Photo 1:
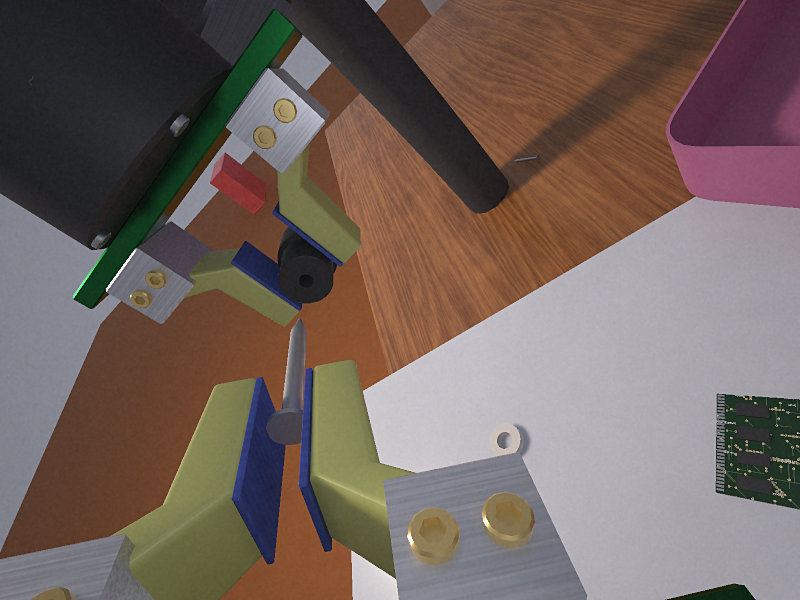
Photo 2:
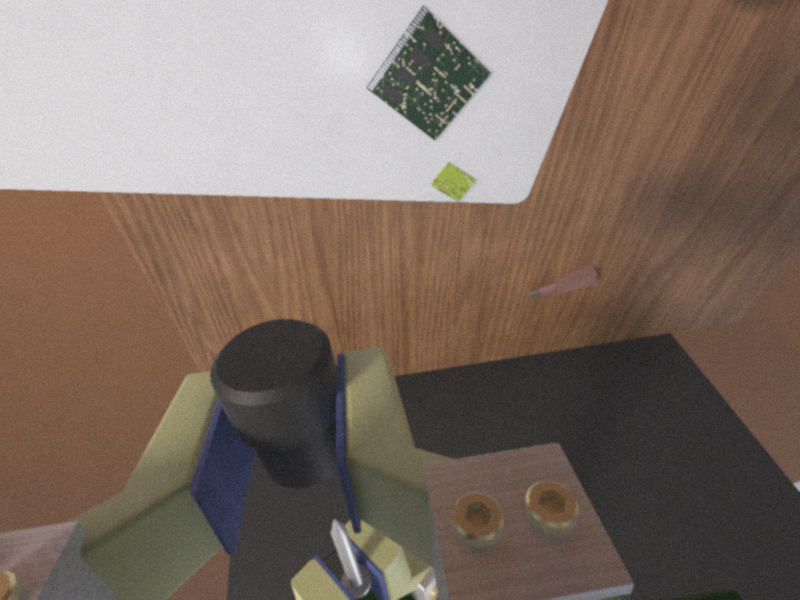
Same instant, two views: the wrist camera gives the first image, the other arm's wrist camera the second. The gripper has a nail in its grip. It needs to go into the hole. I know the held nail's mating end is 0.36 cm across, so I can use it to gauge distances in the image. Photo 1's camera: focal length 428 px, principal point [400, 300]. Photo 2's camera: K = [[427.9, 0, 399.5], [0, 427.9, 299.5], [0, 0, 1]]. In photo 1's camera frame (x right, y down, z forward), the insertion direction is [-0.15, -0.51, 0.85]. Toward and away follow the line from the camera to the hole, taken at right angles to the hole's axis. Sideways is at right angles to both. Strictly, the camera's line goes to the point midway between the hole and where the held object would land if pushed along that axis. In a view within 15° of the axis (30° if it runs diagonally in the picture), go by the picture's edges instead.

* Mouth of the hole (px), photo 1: [306, 280]
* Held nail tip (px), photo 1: [300, 319]
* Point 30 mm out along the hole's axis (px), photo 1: [301, 342]
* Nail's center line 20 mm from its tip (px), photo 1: [295, 374]
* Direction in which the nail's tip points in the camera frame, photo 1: [-0.15, -0.51, 0.85]
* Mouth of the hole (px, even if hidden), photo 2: [305, 450]
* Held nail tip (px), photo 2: [334, 520]
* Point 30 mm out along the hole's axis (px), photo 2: [332, 525]
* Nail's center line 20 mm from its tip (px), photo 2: [348, 558]
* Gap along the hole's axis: 23.9 mm
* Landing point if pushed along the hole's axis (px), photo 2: [313, 458]
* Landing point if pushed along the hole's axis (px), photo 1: [304, 273]
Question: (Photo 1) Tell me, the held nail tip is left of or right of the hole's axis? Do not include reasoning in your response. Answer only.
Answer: Left
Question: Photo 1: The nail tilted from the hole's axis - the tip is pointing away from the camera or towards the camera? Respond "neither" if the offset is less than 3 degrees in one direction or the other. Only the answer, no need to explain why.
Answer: neither
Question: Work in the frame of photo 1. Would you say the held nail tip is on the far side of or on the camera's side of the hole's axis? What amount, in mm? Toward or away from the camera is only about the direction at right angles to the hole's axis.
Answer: 2.4 mm to the camera's side
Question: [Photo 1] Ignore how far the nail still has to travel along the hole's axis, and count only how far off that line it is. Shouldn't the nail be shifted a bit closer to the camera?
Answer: No
